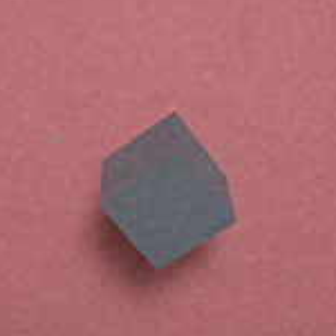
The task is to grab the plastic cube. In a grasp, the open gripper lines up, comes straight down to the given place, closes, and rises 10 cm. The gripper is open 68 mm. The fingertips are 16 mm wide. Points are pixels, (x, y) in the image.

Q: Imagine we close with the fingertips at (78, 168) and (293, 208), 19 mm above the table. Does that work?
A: Yes.
